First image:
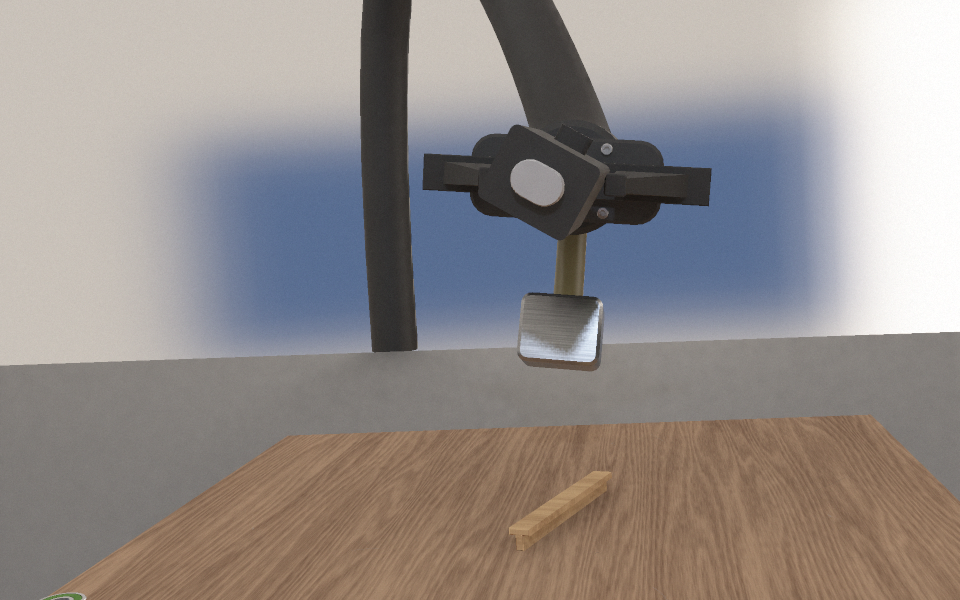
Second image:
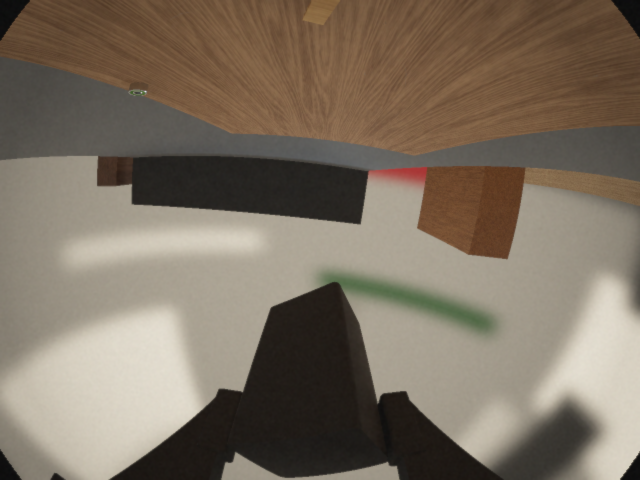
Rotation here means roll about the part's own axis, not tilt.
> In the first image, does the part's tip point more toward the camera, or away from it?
Toward
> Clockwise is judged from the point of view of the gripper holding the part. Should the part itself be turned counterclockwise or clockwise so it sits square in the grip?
Clockwise
